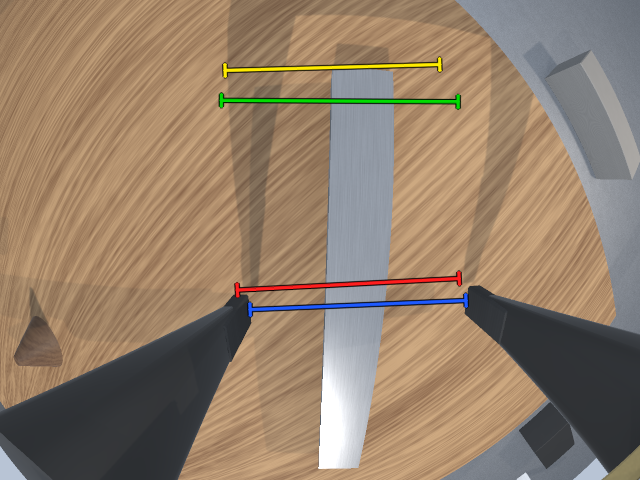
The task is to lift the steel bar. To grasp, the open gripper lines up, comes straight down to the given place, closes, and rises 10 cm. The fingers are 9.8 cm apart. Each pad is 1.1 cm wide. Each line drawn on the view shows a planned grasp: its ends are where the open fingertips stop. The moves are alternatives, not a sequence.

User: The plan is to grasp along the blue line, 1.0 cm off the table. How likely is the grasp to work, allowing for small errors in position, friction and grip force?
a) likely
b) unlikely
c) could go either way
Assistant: a

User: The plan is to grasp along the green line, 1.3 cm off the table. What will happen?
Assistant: It swings in the fingers, since they grip too far from its center of mass.

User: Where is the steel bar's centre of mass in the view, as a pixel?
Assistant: (351, 317)

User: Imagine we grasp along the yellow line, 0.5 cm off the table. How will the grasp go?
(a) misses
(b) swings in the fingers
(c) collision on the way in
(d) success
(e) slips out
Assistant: a
